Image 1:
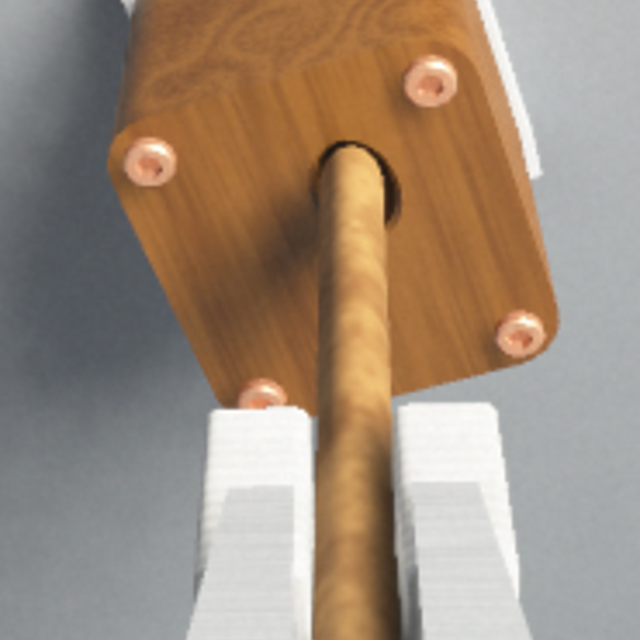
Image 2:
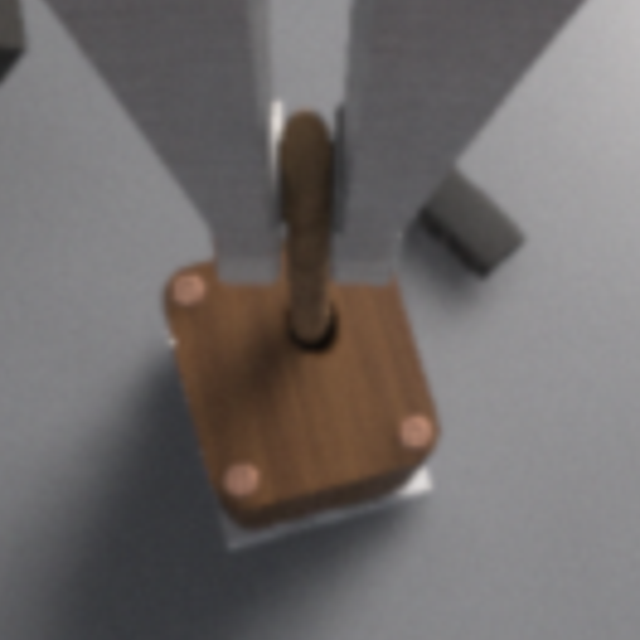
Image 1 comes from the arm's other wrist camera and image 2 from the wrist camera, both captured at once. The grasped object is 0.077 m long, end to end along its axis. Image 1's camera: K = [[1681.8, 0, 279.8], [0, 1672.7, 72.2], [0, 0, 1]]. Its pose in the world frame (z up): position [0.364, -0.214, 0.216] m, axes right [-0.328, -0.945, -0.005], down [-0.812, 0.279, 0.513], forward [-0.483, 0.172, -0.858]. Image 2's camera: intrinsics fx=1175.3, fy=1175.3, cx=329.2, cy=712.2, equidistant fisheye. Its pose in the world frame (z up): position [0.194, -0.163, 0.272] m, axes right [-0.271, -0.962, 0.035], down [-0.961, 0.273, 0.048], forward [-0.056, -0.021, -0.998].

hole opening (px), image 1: (355,192)
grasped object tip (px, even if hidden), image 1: (351,186)
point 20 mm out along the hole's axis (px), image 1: (362,298)
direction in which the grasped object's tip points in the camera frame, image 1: [0.03, -0.52, 0.85]
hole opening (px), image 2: (311,321)
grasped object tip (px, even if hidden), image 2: (309,311)
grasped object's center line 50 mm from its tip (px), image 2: (307,220)
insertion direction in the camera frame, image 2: [-0.04, -0.05, 1.00]
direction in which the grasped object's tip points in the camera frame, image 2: [-0.01, -0.06, 1.00]
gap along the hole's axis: 1.2 mm
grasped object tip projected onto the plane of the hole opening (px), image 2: (309,313)
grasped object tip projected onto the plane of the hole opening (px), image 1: (351,180)
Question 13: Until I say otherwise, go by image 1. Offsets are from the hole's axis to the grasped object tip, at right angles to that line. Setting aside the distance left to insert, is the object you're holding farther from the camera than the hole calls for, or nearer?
Nearer
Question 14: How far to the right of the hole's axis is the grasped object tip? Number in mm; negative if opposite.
-0.5
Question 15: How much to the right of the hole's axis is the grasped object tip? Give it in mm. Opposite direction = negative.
-0.5
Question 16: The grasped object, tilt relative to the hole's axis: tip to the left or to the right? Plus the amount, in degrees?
right, 1°
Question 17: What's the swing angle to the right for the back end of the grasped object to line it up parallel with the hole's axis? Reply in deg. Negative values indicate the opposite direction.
1
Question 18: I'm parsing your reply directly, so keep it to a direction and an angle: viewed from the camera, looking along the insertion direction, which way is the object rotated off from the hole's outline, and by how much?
clockwise 17°
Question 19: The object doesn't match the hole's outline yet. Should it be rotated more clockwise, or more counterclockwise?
It should be rotated more counterclockwise.
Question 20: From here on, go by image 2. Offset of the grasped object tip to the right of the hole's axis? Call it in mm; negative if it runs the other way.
-0.6
